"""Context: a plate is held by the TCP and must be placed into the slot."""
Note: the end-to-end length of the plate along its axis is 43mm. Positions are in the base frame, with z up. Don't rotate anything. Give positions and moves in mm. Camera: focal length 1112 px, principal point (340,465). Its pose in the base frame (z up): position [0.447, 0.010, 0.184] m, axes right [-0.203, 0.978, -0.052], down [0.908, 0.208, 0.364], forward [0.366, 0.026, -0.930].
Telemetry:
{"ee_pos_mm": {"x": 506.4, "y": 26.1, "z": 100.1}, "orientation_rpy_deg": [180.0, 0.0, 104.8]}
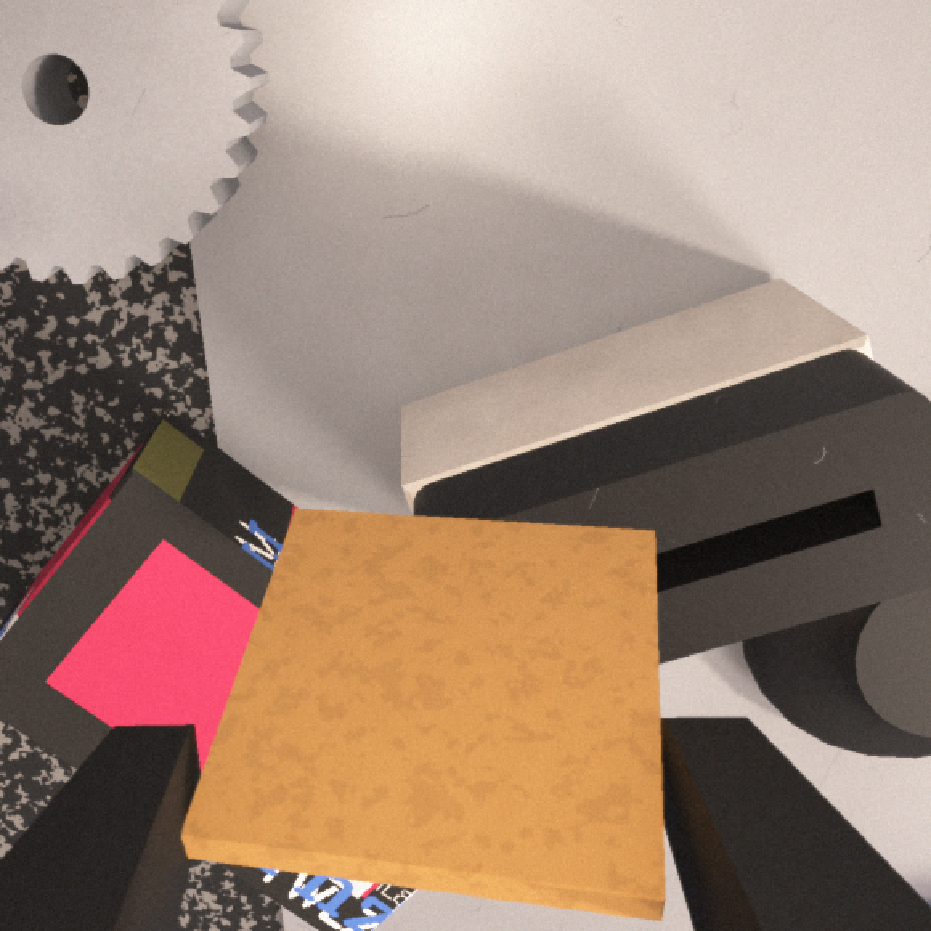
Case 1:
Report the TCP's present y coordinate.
26.1

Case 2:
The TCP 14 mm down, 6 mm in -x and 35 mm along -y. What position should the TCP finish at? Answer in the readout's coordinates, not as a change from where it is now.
{"x": 500.4, "y": -8.9, "z": 86.1}
